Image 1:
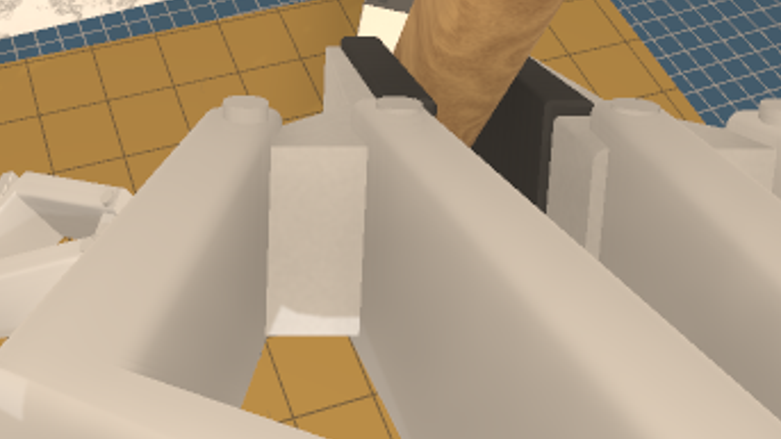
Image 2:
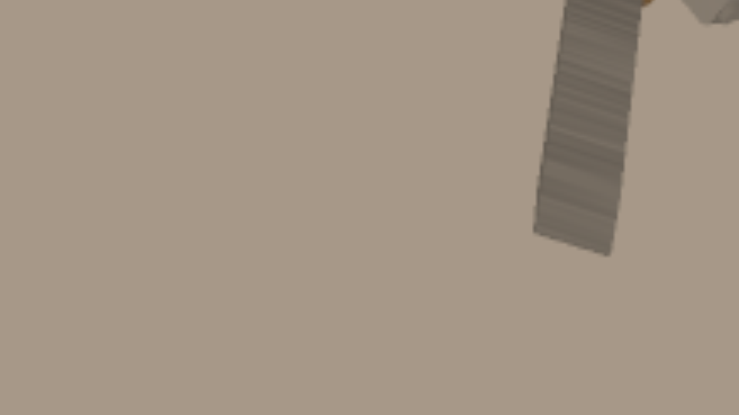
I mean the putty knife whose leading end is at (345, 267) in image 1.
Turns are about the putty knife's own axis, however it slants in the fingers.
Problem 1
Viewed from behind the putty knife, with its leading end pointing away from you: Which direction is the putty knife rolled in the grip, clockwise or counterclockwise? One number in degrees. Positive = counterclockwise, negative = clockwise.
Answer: -5
